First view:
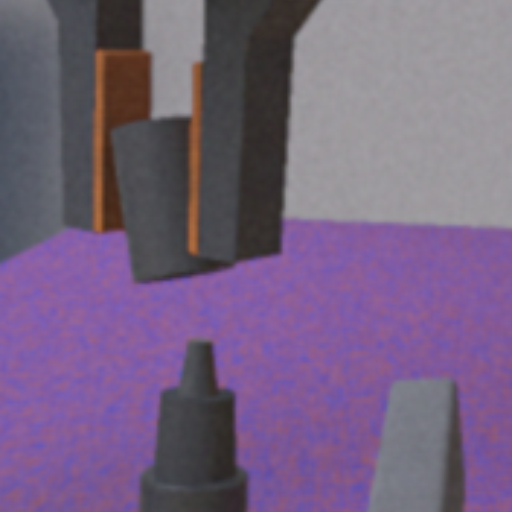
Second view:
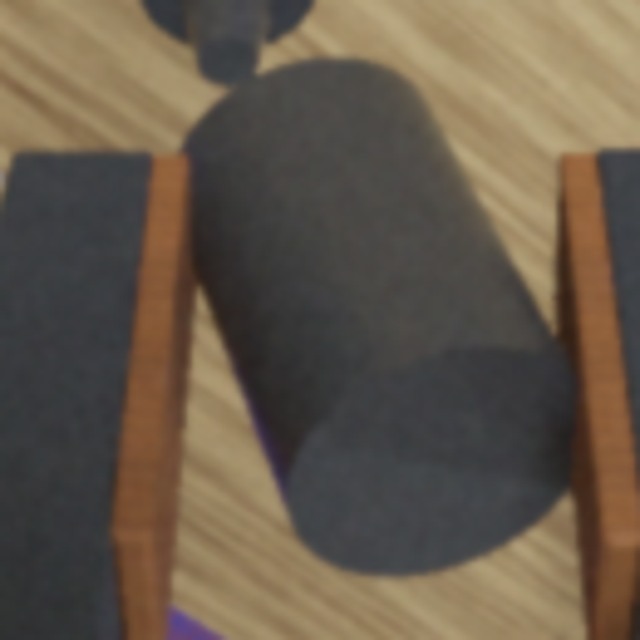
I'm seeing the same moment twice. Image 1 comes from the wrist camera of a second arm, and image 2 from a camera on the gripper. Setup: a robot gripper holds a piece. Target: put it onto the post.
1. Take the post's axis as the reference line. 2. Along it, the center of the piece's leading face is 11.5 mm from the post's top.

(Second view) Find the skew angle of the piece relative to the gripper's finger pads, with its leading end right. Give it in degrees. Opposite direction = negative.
-18
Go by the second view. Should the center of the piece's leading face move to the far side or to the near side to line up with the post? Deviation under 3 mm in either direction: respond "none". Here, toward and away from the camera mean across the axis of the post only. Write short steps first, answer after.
The second view: leading end at (303, 167), post at (227, 62)
The first view: leading end at (184, 275), post at (200, 340)
Let g be the gap along the axis, d the offset away from the second view's camera, and s the offset to the right in the second view
s ≈ 5.2 mm
In the second view it looks 7.2 mm out along the axis: 0.62 g + 0.78 d - 0.02 s = 7.2
In the first view it looks 12.0 mm out along the axis: 0.98 g + 0.12 d + 0.13 s = 12.0
Solving: g = 11.5 mm, d = 0.2 mm
Answer: none
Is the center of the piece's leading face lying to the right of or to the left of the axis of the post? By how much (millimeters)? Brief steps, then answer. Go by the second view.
Leading end at (303, 167), post at (227, 62)
Gap along the axis ≈ 11.5 mm
Pushed straight on, it lands at (299, 63)
Its miss has a component of 71.5 px right
Scale that way ≈ 13.84 px/mm
Offset = 71.5 / 13.84 = 5.2 mm
Answer: right, 5.2 mm
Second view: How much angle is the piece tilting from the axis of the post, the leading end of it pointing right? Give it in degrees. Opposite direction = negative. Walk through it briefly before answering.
Leading end at (303, 167)
20 mm back along its center line: (394, 365)
If it were straight, that would be at (311, 377)
The difference has a component of 83.9 px right
At about 16.07 px/mm, that's 83.9 / 16.07 = 5.2 mm
Its back end leans asin(5.2 / 20) = 15° that way, so its leading end points left
Answer: -15
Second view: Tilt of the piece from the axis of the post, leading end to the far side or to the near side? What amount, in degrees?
far side, 1 degree
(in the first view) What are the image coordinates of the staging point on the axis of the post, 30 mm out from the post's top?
(206, 179)
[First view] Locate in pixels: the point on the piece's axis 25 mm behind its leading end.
(165, 145)
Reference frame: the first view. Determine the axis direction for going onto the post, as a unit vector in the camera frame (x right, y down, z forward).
[-0.05, 1.00, 0.05]
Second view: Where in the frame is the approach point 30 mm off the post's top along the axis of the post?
(228, 358)
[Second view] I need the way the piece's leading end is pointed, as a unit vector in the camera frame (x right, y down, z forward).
[-0.24, -0.61, 0.75]
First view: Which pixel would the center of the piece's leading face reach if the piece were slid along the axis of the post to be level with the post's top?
(182, 336)
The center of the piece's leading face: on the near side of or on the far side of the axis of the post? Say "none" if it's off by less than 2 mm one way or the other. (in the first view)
far side
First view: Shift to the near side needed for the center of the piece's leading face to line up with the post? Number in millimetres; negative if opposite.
+4.0
